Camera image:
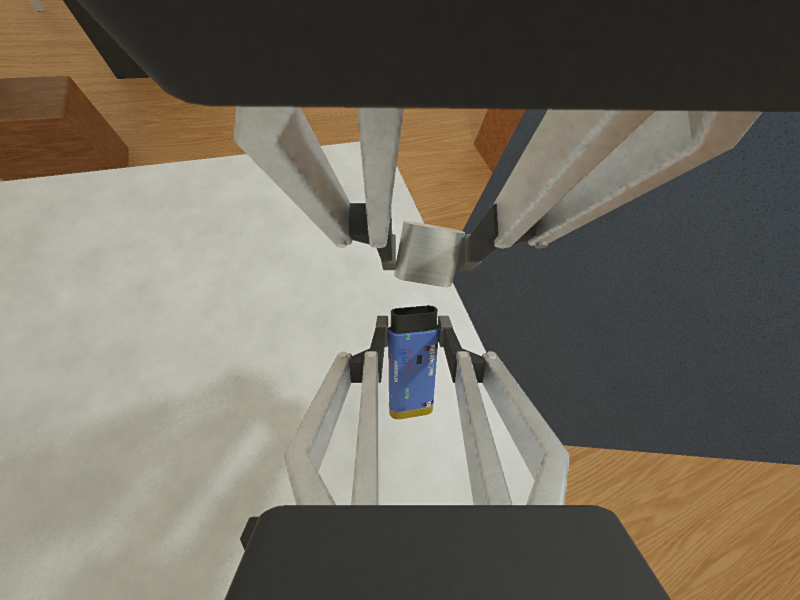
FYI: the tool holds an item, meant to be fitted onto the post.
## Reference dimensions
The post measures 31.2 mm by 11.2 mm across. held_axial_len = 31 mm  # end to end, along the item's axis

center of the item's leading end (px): [422, 280]
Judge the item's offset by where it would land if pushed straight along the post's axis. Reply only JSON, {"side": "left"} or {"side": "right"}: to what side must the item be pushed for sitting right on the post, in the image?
{"side": "left"}
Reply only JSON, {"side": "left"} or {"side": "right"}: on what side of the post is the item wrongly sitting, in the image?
{"side": "right"}
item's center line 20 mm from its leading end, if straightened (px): [424, 246]
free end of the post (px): [414, 310]
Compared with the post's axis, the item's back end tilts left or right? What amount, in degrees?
10° right
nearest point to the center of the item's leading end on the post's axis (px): [415, 276]
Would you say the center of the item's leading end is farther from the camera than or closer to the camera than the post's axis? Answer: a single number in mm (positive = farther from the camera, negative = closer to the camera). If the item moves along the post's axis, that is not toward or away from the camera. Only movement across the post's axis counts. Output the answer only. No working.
-6
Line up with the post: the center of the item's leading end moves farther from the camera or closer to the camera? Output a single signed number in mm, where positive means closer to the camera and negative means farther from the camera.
-6
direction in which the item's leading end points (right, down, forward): [-0.18, 0.91, 0.37]
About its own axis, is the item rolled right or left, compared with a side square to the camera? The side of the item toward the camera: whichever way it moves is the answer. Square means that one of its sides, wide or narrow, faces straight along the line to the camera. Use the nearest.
right
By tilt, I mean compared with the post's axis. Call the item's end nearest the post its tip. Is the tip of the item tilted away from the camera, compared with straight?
No
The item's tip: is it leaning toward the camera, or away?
toward
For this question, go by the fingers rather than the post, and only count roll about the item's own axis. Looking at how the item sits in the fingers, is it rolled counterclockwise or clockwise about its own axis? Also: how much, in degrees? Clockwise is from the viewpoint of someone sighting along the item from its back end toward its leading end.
0°
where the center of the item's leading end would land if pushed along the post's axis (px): [421, 314]
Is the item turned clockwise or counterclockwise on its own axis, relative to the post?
clockwise
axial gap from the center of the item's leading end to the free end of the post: 23 mm
